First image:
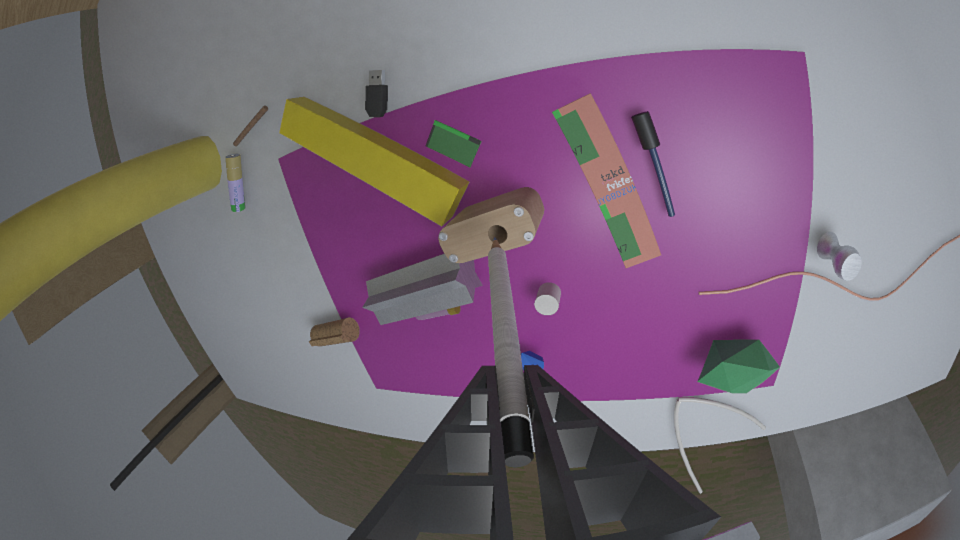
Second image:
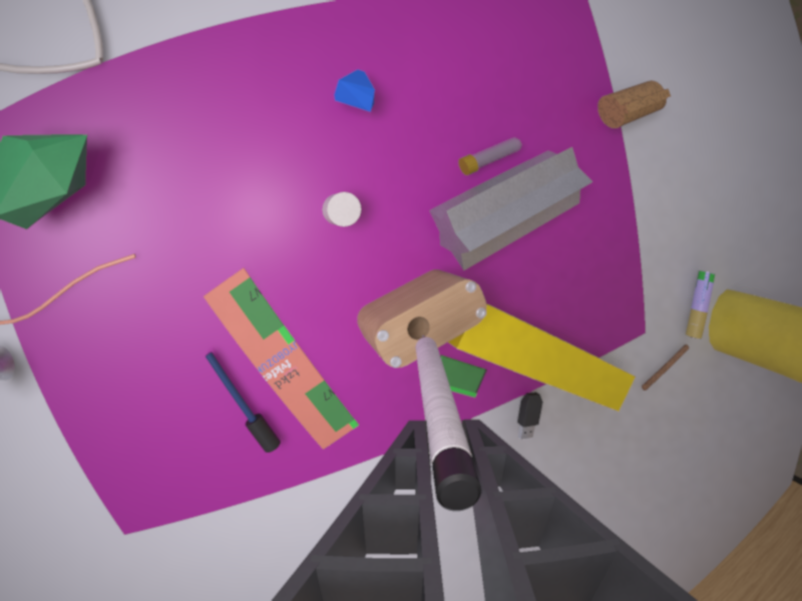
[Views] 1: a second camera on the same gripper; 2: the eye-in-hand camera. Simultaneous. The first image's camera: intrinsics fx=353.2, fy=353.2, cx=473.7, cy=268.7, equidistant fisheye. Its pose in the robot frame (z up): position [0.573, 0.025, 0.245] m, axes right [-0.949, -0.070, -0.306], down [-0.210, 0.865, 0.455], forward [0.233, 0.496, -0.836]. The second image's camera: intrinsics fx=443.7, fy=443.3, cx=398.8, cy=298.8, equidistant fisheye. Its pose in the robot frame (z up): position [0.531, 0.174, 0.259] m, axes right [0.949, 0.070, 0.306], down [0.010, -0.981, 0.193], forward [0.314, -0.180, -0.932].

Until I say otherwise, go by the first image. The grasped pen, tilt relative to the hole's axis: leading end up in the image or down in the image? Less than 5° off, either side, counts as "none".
none
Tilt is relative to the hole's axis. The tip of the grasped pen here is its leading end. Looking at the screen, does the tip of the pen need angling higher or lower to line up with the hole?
Lower
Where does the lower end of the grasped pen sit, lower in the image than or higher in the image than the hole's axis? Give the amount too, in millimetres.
Higher, 1.8 mm
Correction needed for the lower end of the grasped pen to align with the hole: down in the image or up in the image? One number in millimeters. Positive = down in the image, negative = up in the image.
1.8
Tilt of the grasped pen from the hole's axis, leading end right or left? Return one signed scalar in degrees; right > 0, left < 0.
-17.8
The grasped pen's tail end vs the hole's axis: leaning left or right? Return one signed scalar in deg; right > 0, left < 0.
17.8
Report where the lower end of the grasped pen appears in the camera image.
[494, 237]
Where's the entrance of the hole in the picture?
[497, 234]
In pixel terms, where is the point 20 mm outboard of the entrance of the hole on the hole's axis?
[489, 247]
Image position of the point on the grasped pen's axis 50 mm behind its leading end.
[500, 283]
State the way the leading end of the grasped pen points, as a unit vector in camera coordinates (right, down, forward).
[0.00, -0.52, 0.85]
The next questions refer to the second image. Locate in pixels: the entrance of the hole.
[418, 328]
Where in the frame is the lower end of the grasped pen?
[423, 336]
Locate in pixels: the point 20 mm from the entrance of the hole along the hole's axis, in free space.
[432, 338]
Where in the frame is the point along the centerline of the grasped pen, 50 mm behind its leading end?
[430, 365]
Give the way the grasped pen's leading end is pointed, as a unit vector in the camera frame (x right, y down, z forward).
[0.00, -0.15, 0.99]
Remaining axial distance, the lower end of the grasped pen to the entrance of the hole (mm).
9.8 mm
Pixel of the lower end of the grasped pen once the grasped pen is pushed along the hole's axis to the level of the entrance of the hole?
[417, 331]
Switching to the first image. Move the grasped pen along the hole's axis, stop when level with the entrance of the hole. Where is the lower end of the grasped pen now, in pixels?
[498, 232]
